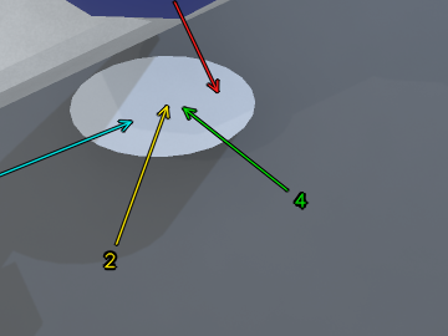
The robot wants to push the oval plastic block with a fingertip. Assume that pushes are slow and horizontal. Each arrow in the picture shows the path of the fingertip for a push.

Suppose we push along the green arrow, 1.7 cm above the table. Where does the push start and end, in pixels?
From [287, 190] to [184, 108]

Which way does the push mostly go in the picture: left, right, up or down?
left

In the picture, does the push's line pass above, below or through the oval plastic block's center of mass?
Above it

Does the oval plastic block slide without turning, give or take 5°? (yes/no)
no
